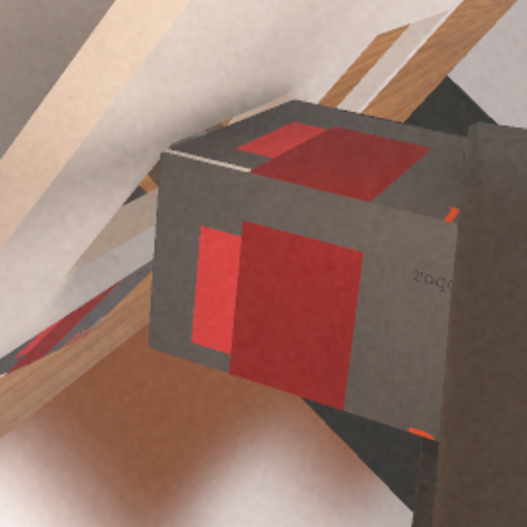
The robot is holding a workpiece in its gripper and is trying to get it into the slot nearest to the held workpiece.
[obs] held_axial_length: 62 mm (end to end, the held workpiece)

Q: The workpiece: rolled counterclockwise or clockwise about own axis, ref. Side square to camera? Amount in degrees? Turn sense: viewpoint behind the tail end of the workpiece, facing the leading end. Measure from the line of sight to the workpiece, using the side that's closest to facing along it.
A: counterclockwise, 27°
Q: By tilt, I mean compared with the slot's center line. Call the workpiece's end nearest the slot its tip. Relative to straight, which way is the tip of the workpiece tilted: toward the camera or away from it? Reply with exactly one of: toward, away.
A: away
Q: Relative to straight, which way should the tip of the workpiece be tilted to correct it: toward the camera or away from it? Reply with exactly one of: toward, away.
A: toward
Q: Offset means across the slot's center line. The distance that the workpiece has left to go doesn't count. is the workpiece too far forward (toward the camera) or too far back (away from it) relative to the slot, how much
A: too far forward, 4.3 mm
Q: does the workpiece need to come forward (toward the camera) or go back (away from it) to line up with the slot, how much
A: back, 4.3 mm
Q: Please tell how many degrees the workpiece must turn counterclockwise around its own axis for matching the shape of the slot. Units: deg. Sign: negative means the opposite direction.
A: 0
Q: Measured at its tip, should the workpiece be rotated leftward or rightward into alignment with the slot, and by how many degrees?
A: Rightward, 26°
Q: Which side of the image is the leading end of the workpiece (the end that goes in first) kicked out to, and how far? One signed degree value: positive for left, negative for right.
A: 26°
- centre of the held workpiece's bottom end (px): (226, 206)
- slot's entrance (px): (192, 173)
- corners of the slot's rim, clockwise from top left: (172, 143), (296, 90), (206, 194), (61, 279)
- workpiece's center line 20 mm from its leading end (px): (323, 231)
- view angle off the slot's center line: 78°
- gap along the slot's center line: 9.8 mm
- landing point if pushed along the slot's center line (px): (190, 169)
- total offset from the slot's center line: 4.3 mm
